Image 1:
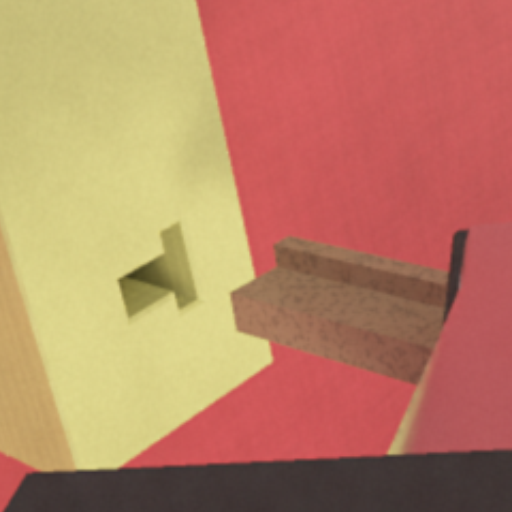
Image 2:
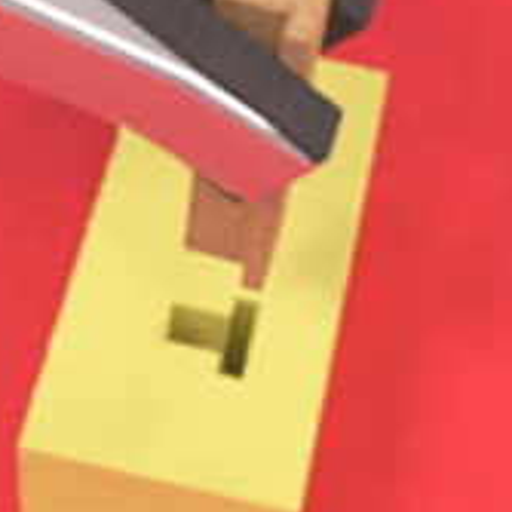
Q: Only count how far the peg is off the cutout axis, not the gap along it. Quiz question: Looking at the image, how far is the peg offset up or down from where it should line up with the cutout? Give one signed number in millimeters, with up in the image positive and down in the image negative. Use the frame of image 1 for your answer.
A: +2.3 mm

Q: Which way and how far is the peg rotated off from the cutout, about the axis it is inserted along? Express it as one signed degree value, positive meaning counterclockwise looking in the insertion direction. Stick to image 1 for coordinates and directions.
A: -3.2°

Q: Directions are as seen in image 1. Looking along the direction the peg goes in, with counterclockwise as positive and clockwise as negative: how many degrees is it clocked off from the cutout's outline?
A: -3.2°

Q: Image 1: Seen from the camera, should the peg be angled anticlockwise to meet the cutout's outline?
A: Yes
